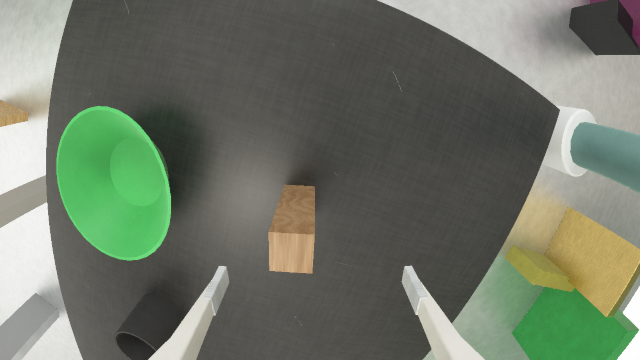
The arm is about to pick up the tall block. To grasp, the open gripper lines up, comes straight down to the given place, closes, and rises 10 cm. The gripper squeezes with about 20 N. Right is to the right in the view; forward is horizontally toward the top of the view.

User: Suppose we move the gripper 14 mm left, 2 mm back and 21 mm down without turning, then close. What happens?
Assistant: The fingers miss it, and close on air.

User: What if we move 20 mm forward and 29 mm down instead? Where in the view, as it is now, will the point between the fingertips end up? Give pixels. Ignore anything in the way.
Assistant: (315, 226)

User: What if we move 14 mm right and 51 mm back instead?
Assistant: (335, 333)

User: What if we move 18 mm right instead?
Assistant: (345, 276)

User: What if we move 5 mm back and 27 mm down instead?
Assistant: (315, 260)
